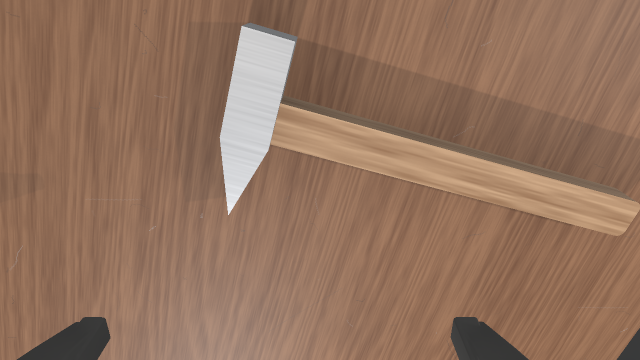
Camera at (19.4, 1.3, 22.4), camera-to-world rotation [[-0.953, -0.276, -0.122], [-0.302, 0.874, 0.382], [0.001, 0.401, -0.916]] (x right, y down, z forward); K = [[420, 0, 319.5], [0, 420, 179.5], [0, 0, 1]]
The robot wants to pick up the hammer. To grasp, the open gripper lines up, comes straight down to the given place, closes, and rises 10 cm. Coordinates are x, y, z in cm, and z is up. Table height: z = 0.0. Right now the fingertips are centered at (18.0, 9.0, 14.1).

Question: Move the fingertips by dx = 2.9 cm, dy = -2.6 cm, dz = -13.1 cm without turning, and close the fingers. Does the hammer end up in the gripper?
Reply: Yes.
